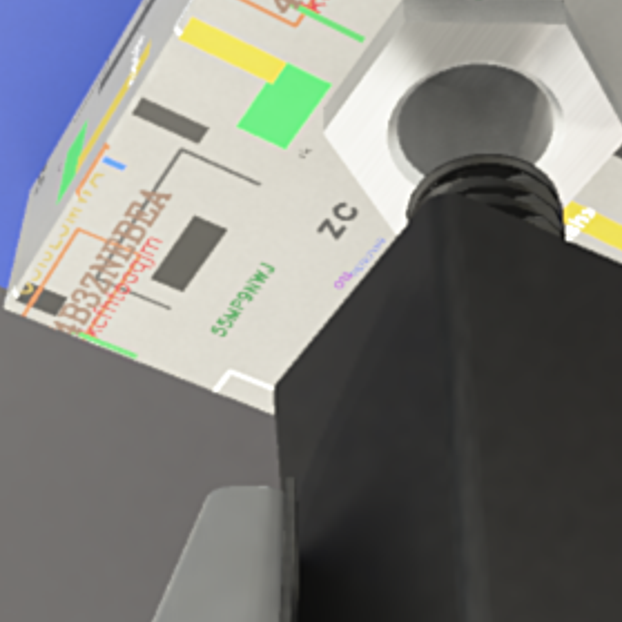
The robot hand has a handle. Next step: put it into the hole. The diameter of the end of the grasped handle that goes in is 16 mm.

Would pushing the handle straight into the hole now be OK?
No. Tilt the handle's tail end 3° toward the viewer, pivoting on its tip. Shift the handle 1.7 mm away from the viewer. Then push it straight in.
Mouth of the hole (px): x=475, y=134
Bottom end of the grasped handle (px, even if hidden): x=484, y=207
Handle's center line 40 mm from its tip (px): x=508, y=536
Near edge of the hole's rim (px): x=470, y=70
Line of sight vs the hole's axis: 38°

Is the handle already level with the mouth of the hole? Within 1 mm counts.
No
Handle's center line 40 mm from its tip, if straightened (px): x=511, y=519
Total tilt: 3°
